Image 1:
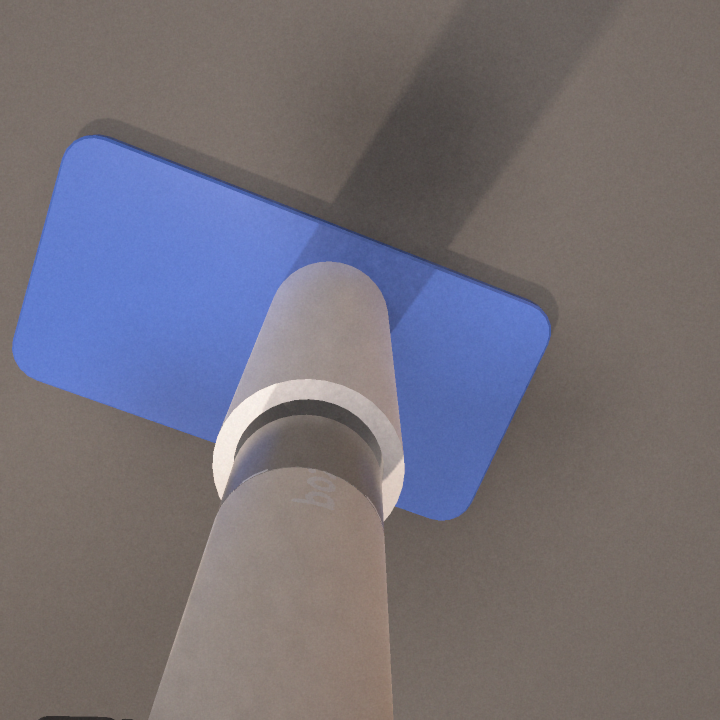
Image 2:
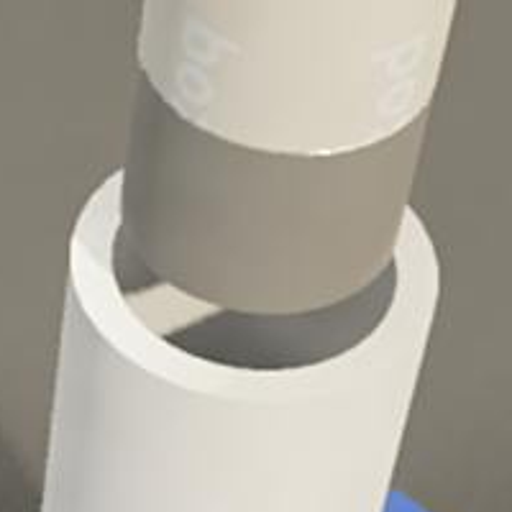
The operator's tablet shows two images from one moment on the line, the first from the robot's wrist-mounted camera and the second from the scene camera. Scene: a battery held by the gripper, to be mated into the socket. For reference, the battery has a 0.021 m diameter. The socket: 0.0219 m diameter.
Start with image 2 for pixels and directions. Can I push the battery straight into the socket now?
Yes. It's lined up and straight, so guide it straight in.
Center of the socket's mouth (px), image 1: (308, 469)
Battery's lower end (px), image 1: (306, 483)
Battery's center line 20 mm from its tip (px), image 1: (295, 561)
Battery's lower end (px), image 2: (258, 214)
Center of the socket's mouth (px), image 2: (253, 264)
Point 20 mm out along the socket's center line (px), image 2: (290, 67)
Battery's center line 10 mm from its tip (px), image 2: (276, 116)
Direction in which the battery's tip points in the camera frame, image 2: [0.01, 0.58, 0.81]
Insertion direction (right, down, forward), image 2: [0.01, 0.58, 0.81]
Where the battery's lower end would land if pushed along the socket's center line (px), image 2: (249, 262)
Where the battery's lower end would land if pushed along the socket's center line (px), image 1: (308, 467)
